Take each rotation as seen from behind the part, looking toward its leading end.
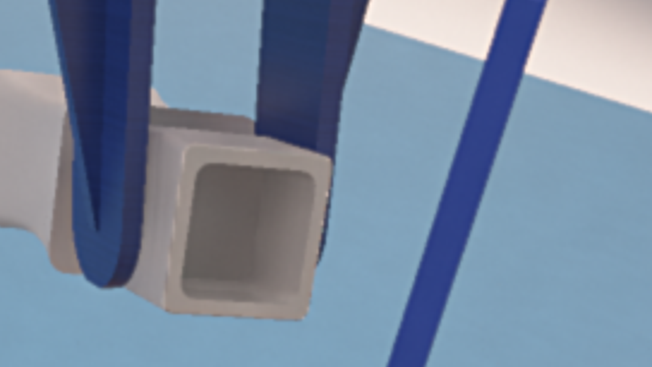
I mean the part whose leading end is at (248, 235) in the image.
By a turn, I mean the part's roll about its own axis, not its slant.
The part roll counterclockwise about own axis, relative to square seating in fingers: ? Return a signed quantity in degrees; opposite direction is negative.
5
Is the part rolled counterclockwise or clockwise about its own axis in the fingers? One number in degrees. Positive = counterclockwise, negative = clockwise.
5
